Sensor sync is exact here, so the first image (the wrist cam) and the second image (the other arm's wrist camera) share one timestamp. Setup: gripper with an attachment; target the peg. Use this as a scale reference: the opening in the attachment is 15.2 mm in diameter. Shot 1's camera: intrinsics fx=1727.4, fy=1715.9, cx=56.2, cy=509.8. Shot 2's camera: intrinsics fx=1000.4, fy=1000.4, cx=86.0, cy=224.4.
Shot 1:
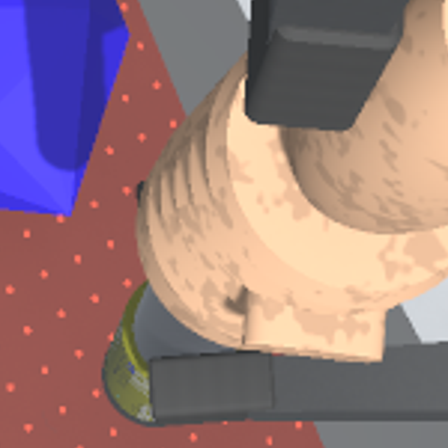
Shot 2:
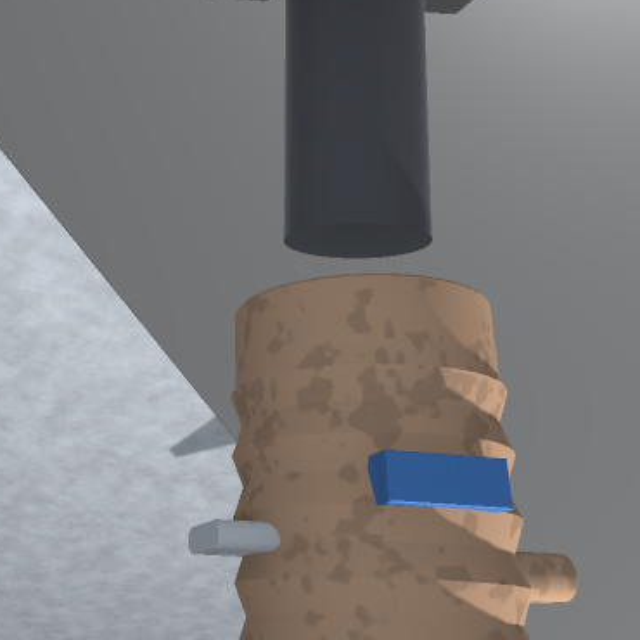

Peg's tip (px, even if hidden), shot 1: (239, 246)
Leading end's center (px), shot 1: (253, 231)
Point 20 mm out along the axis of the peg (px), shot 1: (268, 203)
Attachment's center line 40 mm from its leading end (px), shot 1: (396, 127)
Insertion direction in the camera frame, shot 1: [-0.02, 0.05, 1.00]
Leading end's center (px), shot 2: (358, 313)
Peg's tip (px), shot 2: (356, 241)
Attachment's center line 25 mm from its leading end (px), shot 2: (378, 591)
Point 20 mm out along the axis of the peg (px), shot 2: (359, 450)
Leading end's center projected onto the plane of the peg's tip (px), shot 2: (357, 240)
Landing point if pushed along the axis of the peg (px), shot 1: (243, 246)

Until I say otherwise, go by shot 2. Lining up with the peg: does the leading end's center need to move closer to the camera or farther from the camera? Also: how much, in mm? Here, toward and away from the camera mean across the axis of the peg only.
Farther, 0.4 mm

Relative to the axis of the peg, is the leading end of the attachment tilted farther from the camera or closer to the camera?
Farther

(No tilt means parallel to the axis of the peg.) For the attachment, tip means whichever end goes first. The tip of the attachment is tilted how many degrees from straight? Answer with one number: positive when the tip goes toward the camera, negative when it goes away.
-7°

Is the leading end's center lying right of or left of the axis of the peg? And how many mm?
Right, 0.1 mm
